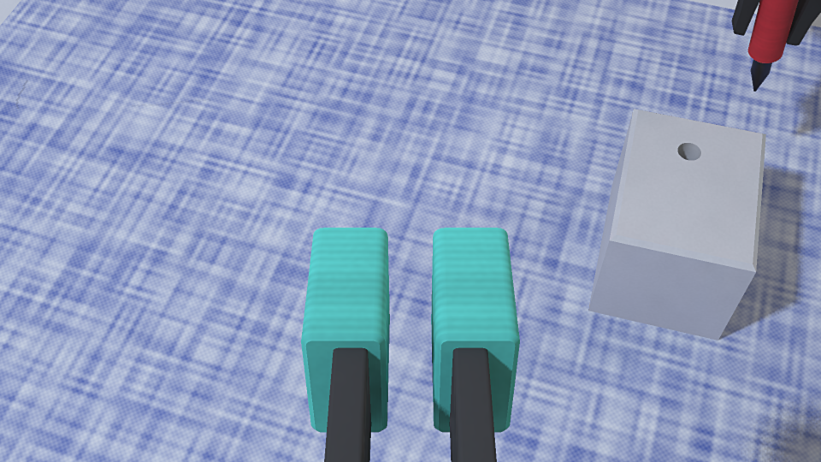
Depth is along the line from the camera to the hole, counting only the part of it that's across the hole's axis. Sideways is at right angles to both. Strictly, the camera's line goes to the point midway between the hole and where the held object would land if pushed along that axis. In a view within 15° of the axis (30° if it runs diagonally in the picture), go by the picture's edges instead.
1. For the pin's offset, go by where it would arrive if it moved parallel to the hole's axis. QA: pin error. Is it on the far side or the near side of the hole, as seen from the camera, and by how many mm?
Far side, 31 mm

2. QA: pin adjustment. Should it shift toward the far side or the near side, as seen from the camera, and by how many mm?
Near side, 31 mm

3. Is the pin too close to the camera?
No.

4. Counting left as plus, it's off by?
-11 mm

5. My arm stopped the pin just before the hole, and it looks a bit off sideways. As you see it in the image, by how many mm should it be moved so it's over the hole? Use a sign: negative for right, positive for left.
+11 mm

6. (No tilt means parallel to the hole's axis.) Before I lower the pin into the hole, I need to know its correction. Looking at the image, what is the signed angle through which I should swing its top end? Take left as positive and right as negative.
-6°

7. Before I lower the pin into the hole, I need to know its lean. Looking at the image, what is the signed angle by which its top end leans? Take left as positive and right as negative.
6°

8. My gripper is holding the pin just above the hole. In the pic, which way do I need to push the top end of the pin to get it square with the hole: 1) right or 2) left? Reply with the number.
1
